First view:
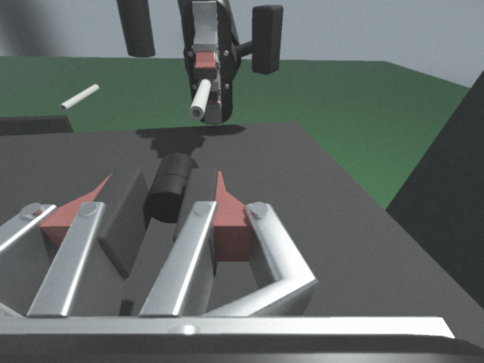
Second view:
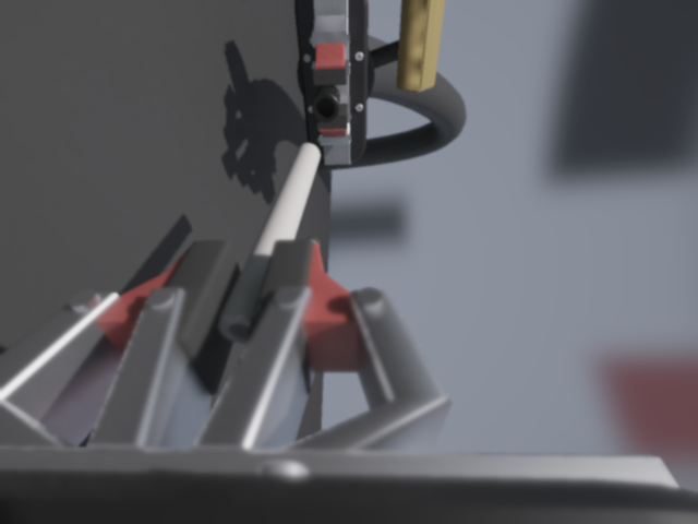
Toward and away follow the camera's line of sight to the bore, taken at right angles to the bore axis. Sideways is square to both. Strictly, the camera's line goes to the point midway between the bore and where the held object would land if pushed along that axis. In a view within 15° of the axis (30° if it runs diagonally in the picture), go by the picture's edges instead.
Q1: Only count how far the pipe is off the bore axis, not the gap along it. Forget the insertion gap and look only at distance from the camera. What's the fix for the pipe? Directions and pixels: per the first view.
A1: Move it toward the camera.
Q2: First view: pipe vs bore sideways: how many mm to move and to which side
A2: 0.7 mm, left
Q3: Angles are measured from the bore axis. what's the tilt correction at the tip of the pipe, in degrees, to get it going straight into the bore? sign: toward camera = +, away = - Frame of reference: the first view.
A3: -2.9°
